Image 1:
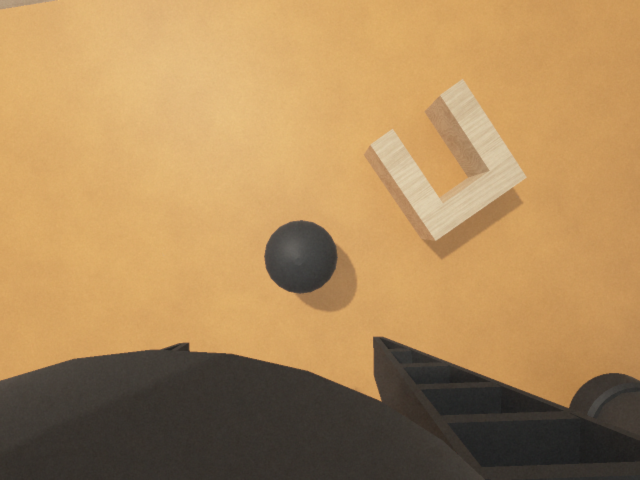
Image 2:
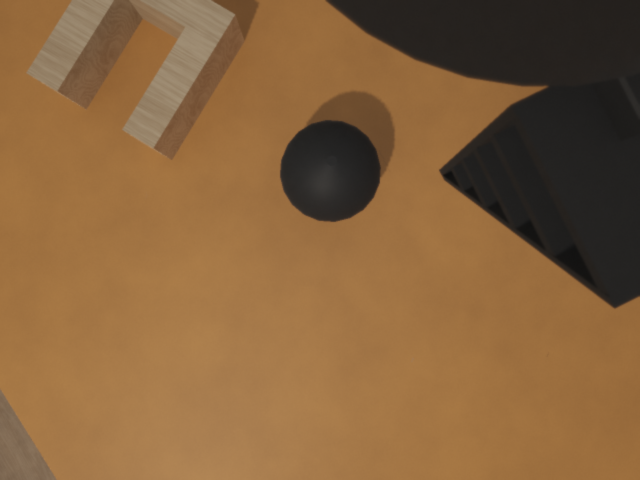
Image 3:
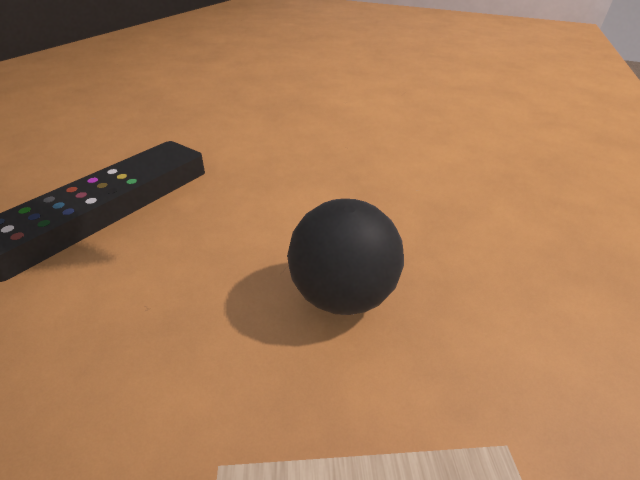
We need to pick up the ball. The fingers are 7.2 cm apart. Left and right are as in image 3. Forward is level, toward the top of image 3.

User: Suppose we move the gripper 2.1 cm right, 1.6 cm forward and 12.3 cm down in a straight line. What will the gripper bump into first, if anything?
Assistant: The ball
